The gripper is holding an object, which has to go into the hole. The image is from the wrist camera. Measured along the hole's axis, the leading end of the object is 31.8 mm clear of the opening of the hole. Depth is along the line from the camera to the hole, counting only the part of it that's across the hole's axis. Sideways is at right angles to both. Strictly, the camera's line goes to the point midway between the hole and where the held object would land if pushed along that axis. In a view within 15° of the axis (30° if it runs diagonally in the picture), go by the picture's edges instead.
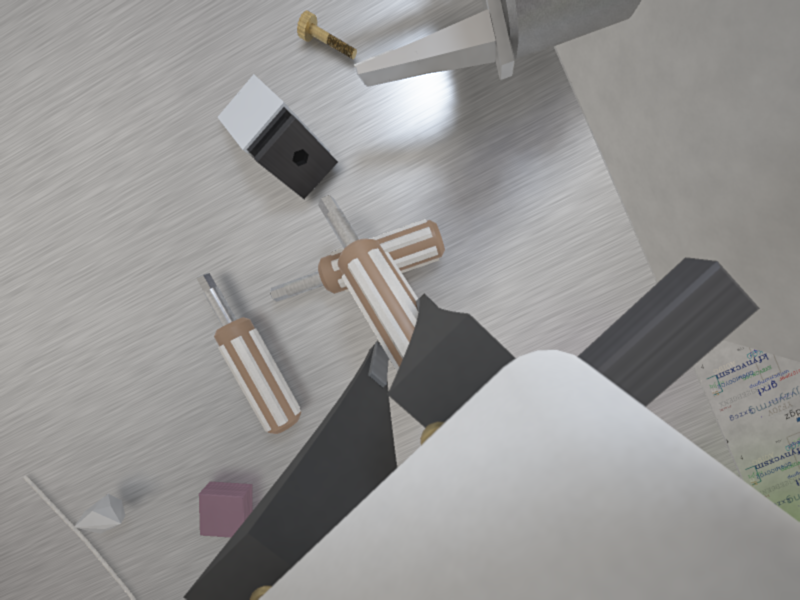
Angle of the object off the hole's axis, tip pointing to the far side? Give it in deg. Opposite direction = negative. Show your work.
If it were straight, the object would be seen about 40° from end-on
It's seen about 54° from end-on
Its tail end leans 54 - 40 = 14° to the far side, so its tip points to the near side
Answer: -14
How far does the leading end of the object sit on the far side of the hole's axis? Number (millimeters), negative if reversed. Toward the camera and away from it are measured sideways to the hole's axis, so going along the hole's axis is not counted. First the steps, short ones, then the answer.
Tip at [325, 200], hole at [300, 157]
Gap along the axis ≈ 31.8 mm
Pushed straight in, it lands at [300, 172]
Its miss has a component of 11.0 px to the far side
Scale that way ≈ 1.6 px/mm
Offset = 11.0 / 1.6 = 6.9 mm
Answer: +6.9
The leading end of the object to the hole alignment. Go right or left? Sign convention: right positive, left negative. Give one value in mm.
+5.8
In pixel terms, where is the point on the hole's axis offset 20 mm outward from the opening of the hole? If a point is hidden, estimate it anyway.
[316, 174]
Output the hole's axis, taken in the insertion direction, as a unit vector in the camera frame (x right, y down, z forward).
[-0.55, -0.64, 0.54]
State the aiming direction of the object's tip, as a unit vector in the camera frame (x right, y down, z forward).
[-0.51, -0.81, 0.31]
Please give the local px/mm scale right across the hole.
1.8
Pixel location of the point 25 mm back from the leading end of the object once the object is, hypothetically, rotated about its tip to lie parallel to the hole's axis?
[348, 226]
